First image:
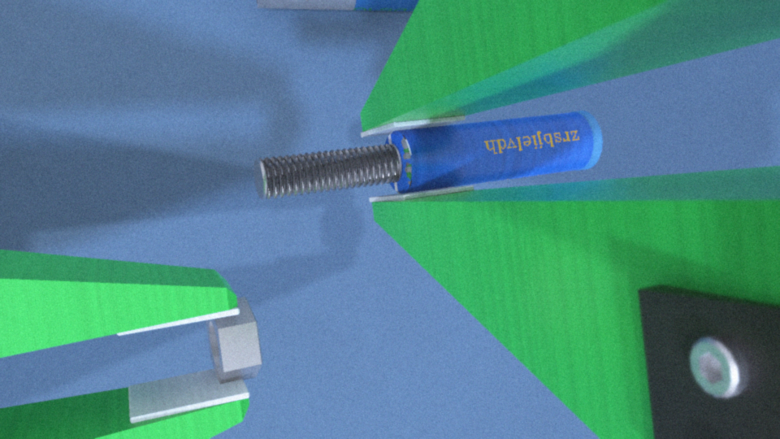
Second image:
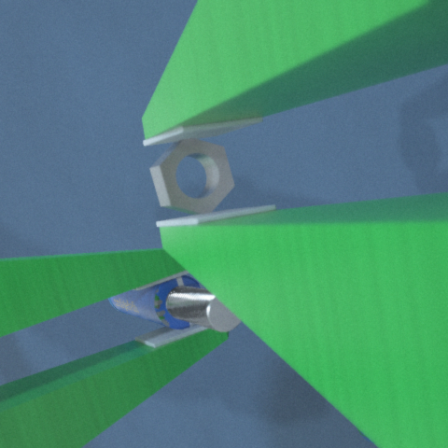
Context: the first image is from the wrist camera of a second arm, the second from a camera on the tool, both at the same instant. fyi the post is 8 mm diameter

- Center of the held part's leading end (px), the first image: (252, 336)
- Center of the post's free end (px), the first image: (258, 179)
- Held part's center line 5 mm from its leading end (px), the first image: (224, 342)
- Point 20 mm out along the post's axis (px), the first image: (145, 193)
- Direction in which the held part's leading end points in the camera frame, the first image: [0.91, -0.14, 0.40]
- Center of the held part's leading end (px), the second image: (186, 178)
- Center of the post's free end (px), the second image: (225, 312)
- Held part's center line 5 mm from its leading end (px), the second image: (194, 176)
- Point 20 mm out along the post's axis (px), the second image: (268, 322)
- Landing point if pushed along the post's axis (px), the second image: (176, 180)
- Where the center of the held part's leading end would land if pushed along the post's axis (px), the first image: (282, 330)

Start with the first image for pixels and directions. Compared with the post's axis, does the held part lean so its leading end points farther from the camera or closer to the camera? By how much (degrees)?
Farther, 1 deg

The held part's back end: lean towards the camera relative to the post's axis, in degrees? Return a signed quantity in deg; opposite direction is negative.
1

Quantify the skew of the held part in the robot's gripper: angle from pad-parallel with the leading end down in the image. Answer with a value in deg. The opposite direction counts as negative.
0

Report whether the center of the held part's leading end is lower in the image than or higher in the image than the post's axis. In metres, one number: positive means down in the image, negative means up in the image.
0.0281

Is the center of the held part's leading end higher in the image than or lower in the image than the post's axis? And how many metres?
Lower, 0.0281 m
